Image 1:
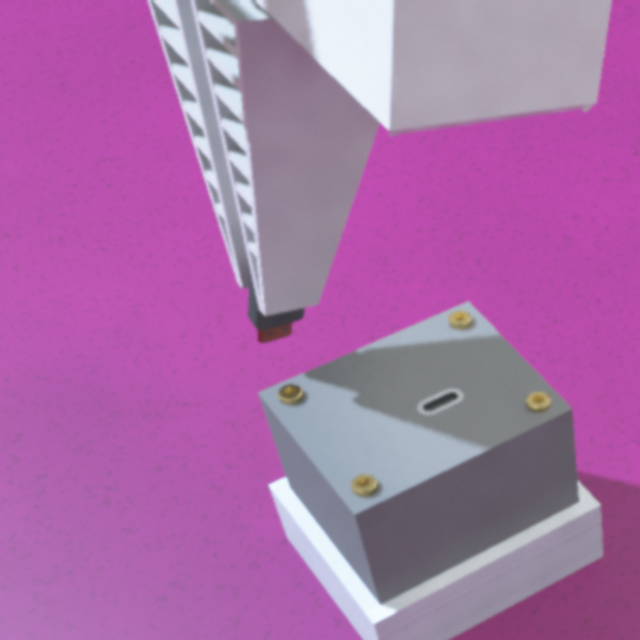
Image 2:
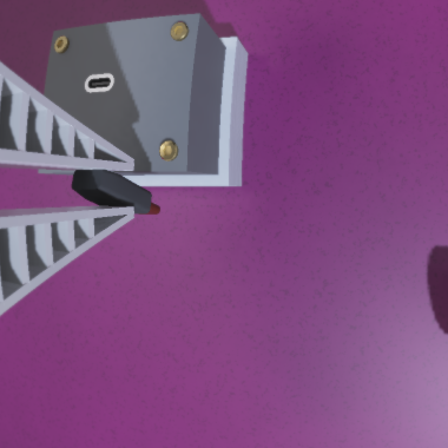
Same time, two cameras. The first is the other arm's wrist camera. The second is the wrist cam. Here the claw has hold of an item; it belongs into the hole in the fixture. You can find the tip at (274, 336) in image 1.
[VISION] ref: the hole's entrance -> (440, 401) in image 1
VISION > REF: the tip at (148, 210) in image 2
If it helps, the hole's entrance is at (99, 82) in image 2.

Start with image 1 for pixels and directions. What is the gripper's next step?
Swing the item's rear end 14.0° left and 13.4° farther from the camera, pivoting on its tip. Move the item 32.4 mm right and 27.3 mm closer to the camera. Then slide it straight in.
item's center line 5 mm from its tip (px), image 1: (275, 322)
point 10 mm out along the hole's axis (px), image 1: (434, 368)
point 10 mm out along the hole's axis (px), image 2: (81, 75)
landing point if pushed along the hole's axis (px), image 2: (154, 209)
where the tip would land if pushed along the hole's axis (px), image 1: (278, 349)
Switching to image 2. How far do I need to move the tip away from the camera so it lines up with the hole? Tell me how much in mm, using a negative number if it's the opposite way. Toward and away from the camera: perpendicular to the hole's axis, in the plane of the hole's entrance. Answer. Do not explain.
28.2
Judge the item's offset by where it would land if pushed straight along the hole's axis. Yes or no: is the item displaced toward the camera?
Yes
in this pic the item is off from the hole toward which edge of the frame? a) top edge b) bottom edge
b
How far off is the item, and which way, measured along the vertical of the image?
31.6 mm toward the bottom
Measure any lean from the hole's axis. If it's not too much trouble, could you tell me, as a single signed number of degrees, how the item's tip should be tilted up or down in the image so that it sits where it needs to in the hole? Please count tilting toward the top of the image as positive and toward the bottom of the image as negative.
+14.9°
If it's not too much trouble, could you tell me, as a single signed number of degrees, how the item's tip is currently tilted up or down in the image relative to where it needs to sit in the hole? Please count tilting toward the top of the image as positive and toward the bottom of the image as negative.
-14.9°
